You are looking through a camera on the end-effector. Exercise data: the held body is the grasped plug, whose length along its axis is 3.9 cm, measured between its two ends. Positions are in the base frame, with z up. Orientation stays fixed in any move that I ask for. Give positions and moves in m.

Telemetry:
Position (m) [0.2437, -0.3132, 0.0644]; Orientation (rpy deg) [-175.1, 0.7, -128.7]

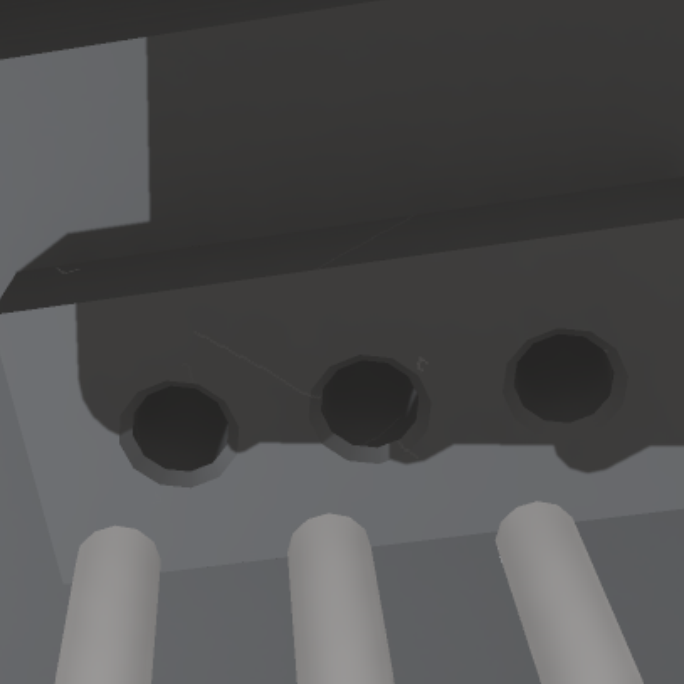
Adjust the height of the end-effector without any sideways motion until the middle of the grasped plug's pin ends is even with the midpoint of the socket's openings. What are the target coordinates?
[0.2437, -0.3132, 0.0565]
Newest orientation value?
[-175.1, 0.7, -128.7]
